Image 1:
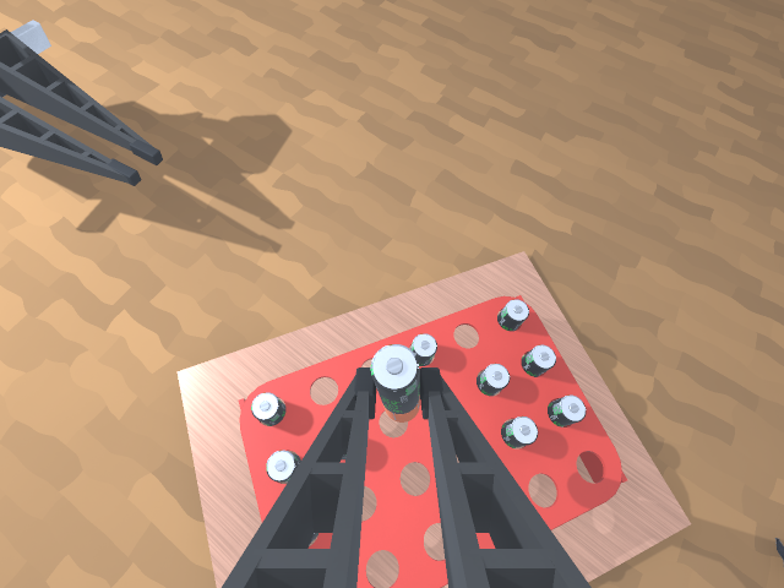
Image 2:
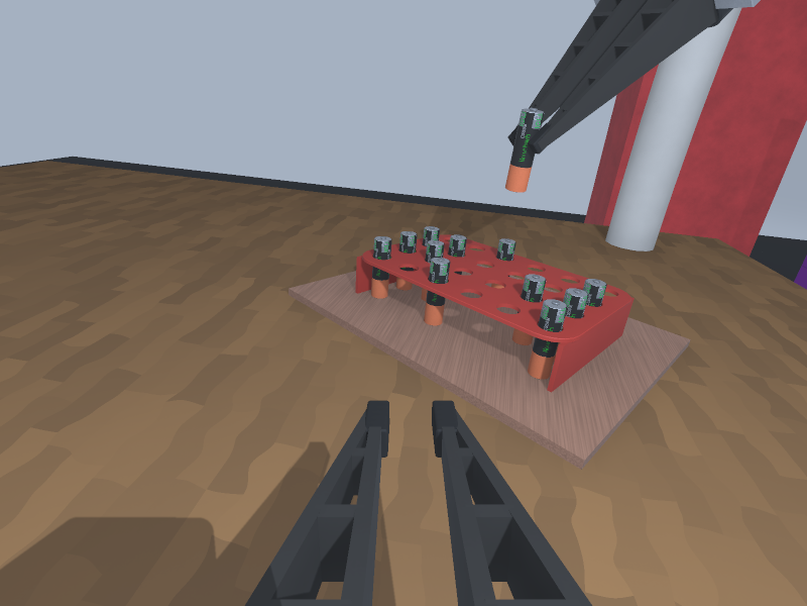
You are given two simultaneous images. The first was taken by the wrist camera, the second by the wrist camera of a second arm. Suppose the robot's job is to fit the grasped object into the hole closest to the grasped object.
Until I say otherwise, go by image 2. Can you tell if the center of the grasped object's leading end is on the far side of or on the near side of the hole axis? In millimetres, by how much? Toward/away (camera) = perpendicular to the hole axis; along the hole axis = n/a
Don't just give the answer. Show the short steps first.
Bottom at [515, 189], hole at [495, 283]
Gap along the axis ≈ 69.7 mm
Pushed straight in, it lands at [498, 284]
Its miss has a component of 0.3 px to the far side
Scale that way ≈ 0.48 px/mm
Offset = 0.3 / 0.48 = 0.6 mm
=> far side, 0.6 mm

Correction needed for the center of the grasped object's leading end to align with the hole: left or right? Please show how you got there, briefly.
Bottom at [515, 189], hole at [495, 283]
Gap along the axis ≈ 69.7 mm
Pushed straight in, it lands at [498, 284]
Its miss has a component of 2.7 px right
Scale that way ≈ 1.37 px/mm
Offset = 2.7 / 1.37 = 2.0 mm
=> left

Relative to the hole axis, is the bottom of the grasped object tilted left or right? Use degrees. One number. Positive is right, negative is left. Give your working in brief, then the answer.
Bottom at [515, 189]
50 mm back along its center line: [533, 110]
If it were straight, that would be at [530, 109]
The difference has a component of 3.1 px right
At about 1.63 px/mm, that's 3.1 / 1.63 = 1.9 mm
Its tail end leans asin(1.9 / 50) = 2° that way, so its bottom points left
=> -2

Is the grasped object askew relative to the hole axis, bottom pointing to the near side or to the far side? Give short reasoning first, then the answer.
If it were straight, the grasped object would be seen about 81° from end-on
It's seen about 74° from end-on
Its tail end leans 81 - 74 = 7° to the near side, so its bottom points to the far side
=> far side
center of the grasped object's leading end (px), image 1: [402, 404]
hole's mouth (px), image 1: [393, 422]
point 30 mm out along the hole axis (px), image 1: [397, 414]
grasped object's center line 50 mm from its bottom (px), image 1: [394, 366]
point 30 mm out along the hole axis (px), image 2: [502, 245]
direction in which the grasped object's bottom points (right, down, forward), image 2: [-0.09, 0.84, 0.53]
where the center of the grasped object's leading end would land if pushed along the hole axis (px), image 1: [392, 425]

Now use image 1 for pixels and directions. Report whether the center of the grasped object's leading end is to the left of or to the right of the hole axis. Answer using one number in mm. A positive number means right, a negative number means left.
-0.8
